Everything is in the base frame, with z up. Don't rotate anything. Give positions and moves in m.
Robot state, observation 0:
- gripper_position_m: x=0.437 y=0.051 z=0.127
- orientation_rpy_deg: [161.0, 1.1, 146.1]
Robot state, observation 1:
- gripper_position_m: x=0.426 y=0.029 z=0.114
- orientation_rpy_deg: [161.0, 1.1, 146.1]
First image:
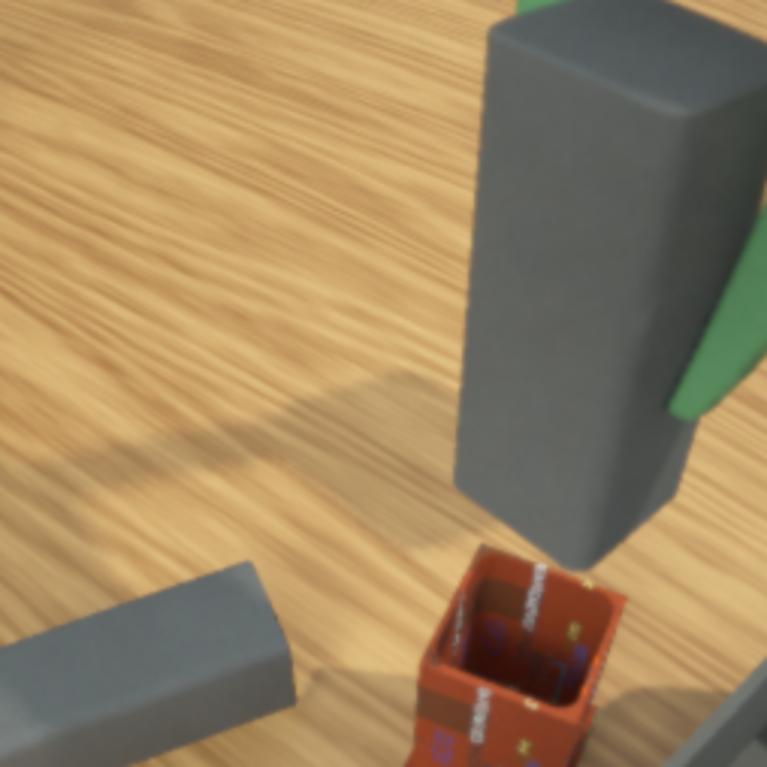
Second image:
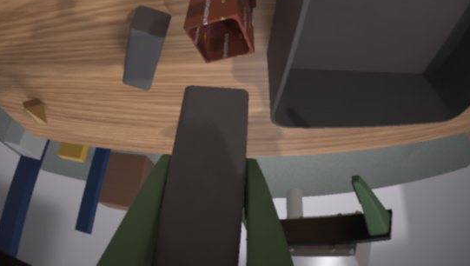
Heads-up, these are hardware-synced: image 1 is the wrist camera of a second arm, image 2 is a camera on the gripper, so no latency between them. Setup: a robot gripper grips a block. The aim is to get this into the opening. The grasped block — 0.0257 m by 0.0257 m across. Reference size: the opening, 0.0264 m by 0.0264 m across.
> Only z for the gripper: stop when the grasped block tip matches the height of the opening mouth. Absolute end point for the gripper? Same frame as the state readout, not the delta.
x=0.426 y=0.029 z=0.076

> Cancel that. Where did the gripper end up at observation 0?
x=0.437 y=0.051 z=0.127

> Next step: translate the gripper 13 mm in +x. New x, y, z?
x=0.439 y=0.029 z=0.114

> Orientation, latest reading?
[161.0, 1.1, 146.1]
